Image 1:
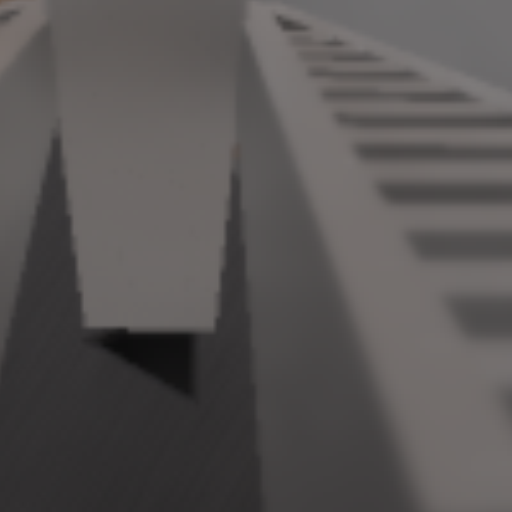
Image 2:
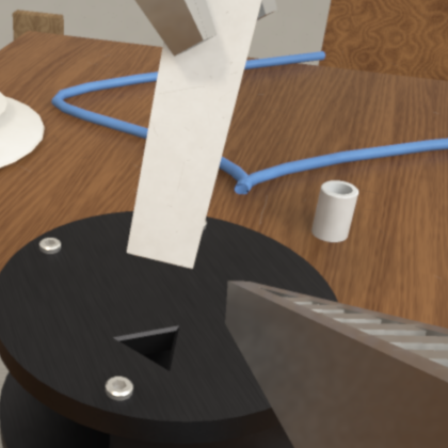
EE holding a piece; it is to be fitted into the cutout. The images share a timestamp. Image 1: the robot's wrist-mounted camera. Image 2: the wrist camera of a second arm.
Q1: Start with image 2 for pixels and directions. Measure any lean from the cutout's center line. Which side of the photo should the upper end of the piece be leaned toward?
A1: The left.
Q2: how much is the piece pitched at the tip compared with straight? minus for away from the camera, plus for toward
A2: -6°
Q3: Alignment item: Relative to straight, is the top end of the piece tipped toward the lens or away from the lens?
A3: The top end is tipped 6° toward the lens.
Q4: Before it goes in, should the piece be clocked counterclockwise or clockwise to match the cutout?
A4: clockwise
